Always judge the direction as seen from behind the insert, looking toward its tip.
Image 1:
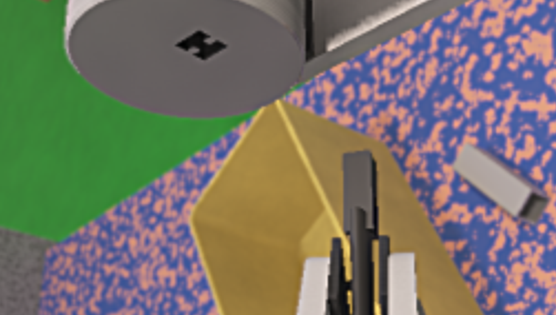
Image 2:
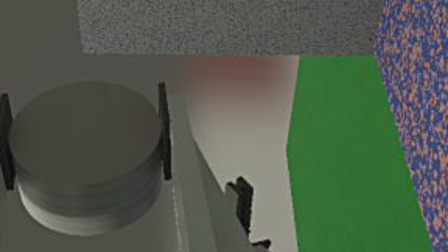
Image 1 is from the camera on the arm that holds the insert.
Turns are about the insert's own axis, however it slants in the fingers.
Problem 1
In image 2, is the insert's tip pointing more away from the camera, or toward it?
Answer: toward
